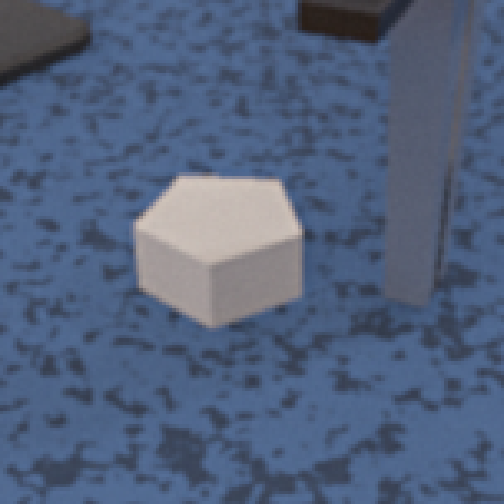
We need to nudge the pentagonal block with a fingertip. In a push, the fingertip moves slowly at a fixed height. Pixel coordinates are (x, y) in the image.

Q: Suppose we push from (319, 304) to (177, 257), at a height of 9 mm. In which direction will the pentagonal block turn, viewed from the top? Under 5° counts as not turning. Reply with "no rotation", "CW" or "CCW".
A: CW
